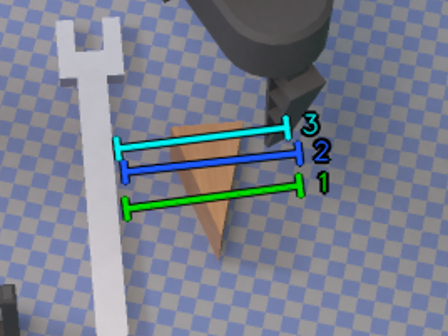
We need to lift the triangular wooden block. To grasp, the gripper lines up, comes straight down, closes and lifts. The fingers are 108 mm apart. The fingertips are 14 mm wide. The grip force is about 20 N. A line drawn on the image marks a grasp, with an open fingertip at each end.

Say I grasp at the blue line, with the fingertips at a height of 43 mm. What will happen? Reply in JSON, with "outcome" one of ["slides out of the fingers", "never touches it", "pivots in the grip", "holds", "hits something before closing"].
{"outcome": "never touches it"}
